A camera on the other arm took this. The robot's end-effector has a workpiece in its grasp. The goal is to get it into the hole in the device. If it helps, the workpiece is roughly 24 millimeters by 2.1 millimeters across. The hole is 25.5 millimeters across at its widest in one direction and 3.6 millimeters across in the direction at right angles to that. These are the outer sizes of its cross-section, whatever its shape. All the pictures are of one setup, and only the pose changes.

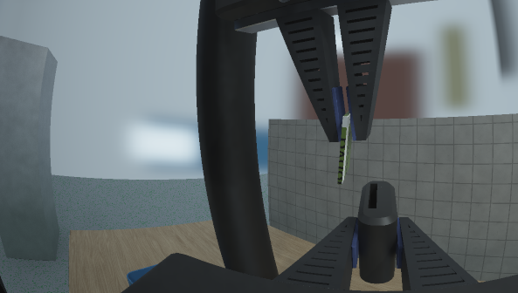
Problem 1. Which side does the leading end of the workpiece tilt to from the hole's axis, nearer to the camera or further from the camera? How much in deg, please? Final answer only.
1° further
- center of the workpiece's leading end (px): [343, 174]
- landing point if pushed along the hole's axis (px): [344, 185]

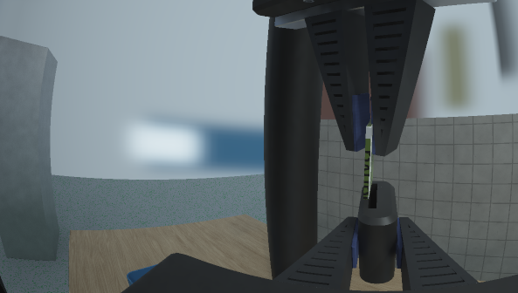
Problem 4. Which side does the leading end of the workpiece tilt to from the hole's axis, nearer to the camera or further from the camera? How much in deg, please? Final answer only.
1° nearer
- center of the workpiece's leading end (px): [368, 188]
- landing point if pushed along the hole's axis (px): [368, 194]

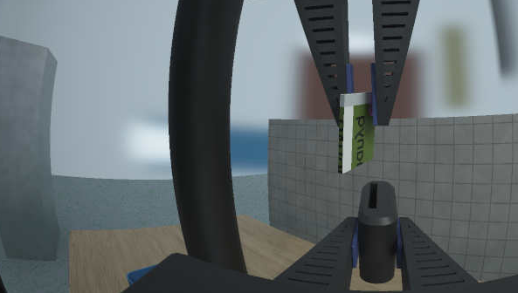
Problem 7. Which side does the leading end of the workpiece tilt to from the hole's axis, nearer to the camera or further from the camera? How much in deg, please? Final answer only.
0°
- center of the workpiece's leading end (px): [356, 165]
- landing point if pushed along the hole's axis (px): [357, 198]

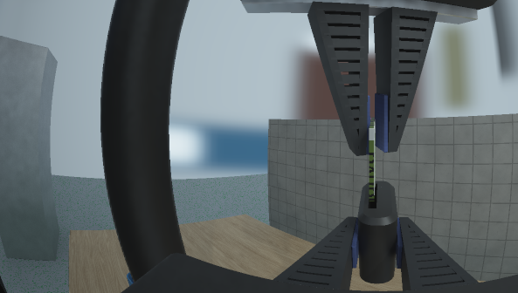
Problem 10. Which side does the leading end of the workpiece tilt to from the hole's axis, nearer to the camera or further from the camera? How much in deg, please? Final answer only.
0°
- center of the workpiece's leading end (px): [372, 189]
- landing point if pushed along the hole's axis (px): [372, 194]

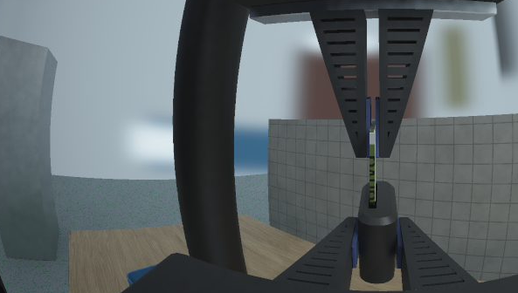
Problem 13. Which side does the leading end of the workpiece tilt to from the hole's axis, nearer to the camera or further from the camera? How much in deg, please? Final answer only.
0°
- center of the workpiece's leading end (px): [373, 192]
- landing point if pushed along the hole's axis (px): [373, 194]
